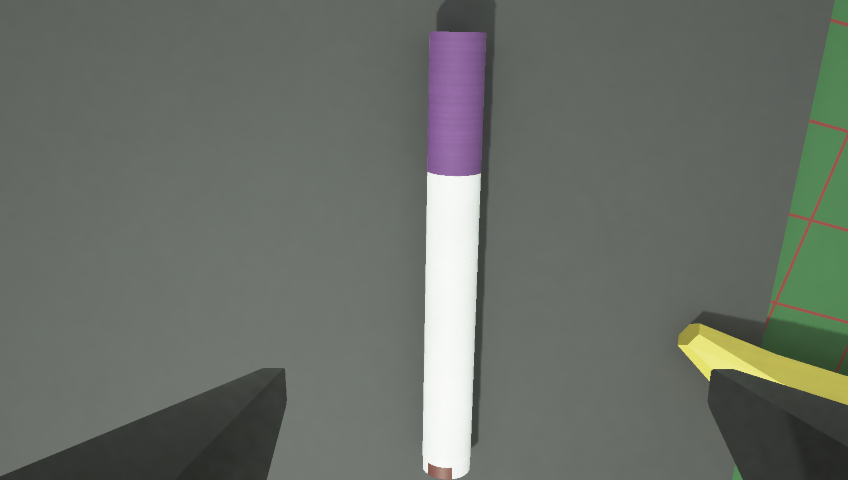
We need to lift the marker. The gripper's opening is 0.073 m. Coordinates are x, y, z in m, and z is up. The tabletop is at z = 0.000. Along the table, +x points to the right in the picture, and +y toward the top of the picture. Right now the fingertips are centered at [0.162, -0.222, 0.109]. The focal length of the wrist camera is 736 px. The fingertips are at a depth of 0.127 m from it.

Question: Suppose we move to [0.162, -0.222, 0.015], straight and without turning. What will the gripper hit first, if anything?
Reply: Nothing
